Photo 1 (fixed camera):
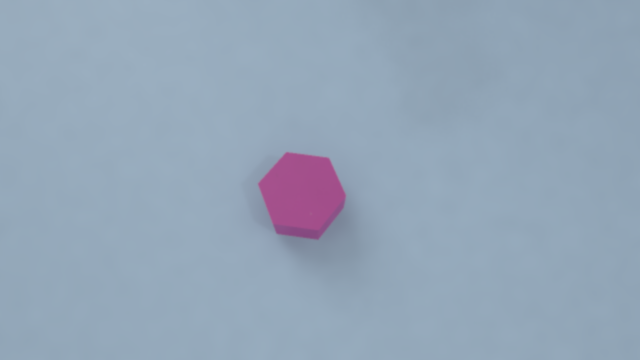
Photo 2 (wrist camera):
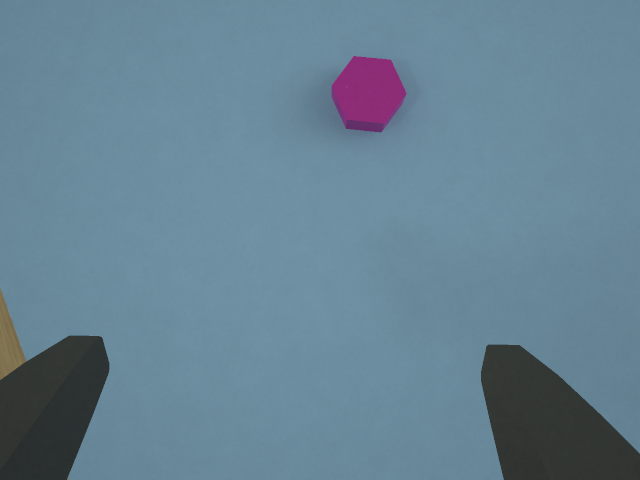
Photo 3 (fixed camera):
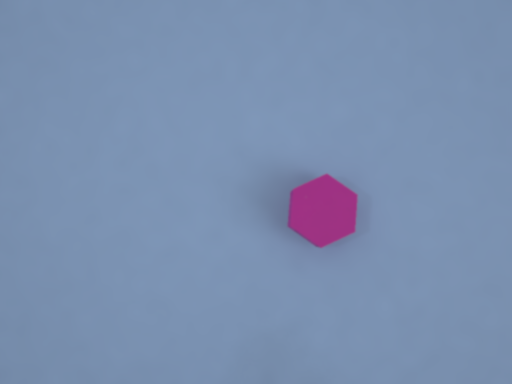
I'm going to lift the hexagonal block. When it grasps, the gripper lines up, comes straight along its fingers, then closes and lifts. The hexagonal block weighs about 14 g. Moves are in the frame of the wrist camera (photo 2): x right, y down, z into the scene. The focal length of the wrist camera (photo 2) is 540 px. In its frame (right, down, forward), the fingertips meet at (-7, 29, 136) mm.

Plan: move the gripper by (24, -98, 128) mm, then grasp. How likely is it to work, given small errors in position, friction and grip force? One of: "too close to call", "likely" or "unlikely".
unlikely
